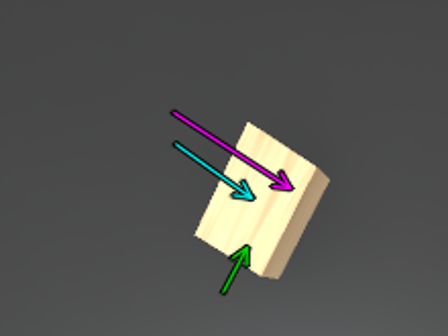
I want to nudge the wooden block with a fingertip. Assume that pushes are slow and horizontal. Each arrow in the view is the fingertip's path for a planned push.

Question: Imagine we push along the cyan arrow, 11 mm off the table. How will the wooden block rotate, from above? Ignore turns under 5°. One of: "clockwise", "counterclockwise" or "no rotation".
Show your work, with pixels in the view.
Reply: The push goes from (175, 144) to (251, 197).
In the view, it goes mostly right.
The center of mass is at (264, 206).
The push's line passes through the center of mass.
Pushing right, through the center of mass, slides it with almost no turn.
Answer: no rotation
